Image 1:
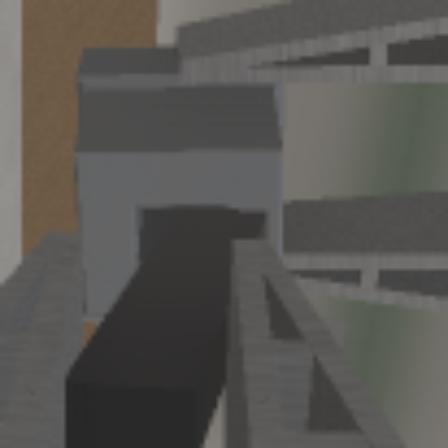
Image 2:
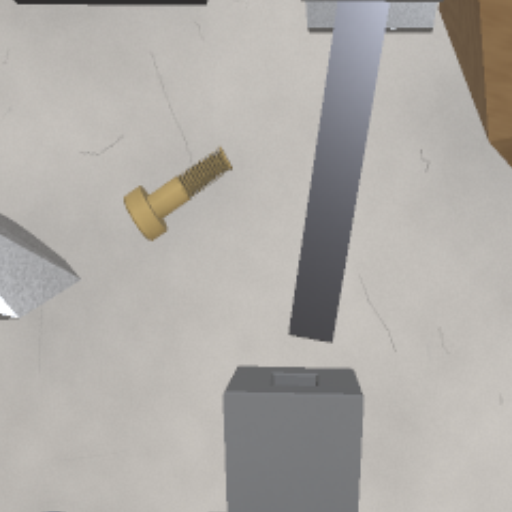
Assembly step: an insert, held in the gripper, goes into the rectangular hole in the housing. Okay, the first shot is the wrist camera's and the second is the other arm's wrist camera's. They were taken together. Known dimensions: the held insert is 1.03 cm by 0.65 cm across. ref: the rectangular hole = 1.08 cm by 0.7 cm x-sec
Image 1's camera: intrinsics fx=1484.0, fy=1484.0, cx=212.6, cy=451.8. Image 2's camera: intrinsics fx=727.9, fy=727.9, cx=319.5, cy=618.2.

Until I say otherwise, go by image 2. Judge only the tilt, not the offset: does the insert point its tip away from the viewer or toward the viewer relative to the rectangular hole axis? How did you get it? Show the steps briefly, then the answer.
If it were straight, the insert would be seen about 83° from end-on
It's seen about 91° from end-on
Its back end leans 91 - 83 = 8° away from the viewer, so its tip points toward the viewer
Final answer: Toward
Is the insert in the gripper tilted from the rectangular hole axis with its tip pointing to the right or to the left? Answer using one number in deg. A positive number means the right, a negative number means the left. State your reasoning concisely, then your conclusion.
Tip at (310, 338)
30 mm back along its center line: (347, 109)
If it were straight, that would be at (315, 98)
The difference has a component of 33.2 px to the right
At about 7.39 px/mm, that's 33.2 / 7.39 = 4.5 mm
Its back end leans asin(4.5 / 30) = 9° that way, so its tip points to the left
Final answer: -9
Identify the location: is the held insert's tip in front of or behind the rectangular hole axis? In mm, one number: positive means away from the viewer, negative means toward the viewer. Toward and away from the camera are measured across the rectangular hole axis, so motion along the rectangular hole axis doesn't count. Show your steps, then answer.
Image 2: tip at (310, 338), rectangular hole at (294, 379)
Image 1: tip at (222, 237), rectangular hole at (180, 236)
Let g be the gap along the axis, d the offset away from image 2's camera, and s the offset to the right in image 2
s ≈ 2.5 mm
In image 2 it looks 5.8 mm out along the axis: 0.99 g + 0.17 d = 5.8
In image 1 it looks 4.9 mm across the axis (right is positive): -1.0 d - 0.06 s = 4.9
Solving: g = 6.7 mm, d = -5.1 mm
Final answer: -5.1
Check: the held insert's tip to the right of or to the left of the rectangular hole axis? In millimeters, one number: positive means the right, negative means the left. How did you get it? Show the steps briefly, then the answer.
Tip at (310, 338), rectangular hole at (294, 379)
Gap along the axis ≈ 6.8 mm
Pushed straight in, it lands at (310, 384)
Its miss has a component of 15.4 px to the right
Scale that way ≈ 6.28 px/mm
Offset = 15.4 / 6.28 = 2.5 mm
Final answer: 2.5
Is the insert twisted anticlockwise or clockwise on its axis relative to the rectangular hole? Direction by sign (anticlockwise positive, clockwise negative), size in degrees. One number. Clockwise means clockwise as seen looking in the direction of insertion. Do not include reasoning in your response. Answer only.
-2
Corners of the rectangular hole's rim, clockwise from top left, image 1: (134, 209), (224, 207), (225, 262), (137, 263)
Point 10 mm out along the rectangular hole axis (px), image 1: (179, 268)
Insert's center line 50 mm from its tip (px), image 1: (155, 371)
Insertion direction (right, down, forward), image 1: [-0.01, -0.50, 0.87]
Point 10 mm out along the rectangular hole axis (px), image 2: (295, 312)
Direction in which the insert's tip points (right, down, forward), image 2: [-0.17, 0.92, 0.34]
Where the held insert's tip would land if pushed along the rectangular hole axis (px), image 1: (222, 215)
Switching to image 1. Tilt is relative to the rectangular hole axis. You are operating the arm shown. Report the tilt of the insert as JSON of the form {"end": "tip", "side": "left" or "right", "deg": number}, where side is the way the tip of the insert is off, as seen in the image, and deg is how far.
{"end": "tip", "side": "right", "deg": 7}
